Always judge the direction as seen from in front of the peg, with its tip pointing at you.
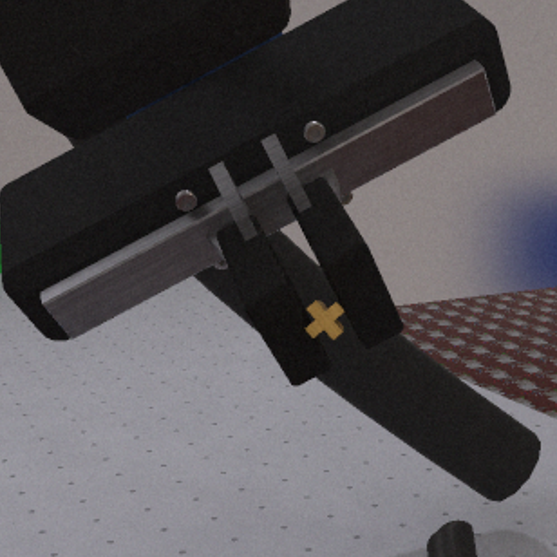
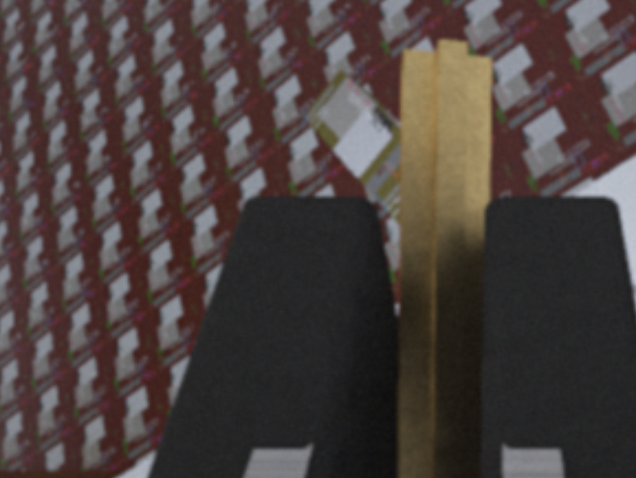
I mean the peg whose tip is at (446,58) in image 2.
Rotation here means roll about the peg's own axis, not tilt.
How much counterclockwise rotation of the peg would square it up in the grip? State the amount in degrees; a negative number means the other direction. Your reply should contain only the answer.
-13
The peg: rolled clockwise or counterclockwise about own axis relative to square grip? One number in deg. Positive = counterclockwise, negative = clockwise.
13
